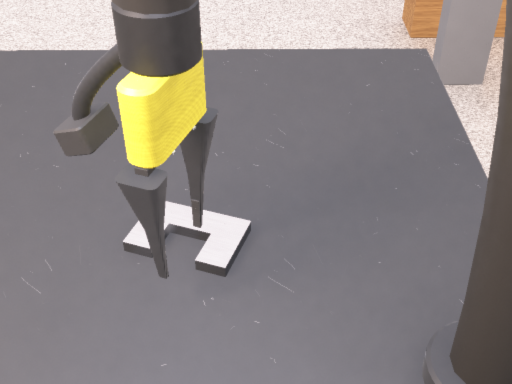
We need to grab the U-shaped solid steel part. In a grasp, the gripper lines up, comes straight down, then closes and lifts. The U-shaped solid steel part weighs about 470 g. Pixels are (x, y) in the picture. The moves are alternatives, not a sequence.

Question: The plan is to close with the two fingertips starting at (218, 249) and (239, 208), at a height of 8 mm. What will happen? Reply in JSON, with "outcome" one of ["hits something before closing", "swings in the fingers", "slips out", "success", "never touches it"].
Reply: {"outcome": "hits something before closing"}

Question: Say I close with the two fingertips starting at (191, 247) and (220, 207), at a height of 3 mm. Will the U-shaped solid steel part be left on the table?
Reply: No

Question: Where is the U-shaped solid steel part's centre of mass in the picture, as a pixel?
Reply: (190, 232)

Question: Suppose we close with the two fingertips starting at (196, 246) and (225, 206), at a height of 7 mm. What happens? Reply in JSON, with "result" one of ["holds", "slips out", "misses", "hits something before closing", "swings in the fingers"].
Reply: {"result": "holds"}

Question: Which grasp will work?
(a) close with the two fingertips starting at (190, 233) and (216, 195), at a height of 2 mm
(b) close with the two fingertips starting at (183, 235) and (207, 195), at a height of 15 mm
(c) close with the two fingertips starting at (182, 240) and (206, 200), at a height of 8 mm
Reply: (c)

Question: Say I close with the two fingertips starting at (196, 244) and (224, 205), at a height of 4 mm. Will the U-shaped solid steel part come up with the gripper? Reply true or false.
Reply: true
